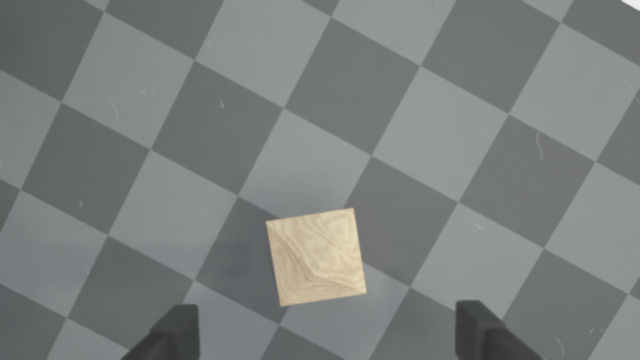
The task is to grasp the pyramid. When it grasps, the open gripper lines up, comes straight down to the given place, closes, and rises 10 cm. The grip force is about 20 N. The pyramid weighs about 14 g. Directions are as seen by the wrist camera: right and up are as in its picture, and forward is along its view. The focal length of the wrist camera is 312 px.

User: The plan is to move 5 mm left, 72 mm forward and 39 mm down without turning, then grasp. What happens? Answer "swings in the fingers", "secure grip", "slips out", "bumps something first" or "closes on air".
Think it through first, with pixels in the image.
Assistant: Open fingertips: (241, 339) and (389, 337)
Their height above the table: 17 mm
Way in: clear.
Between the pads: nothing. They close 21 mm to the side of it.
Answer: closes on air

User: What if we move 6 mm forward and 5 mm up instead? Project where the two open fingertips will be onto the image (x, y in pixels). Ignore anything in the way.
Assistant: (206, 307) and (447, 303)

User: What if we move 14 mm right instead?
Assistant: (244, 331) and (499, 327)

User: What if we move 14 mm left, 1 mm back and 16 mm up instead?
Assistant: (155, 280) and (412, 276)

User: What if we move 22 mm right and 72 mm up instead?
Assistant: (268, 106) and (524, 101)
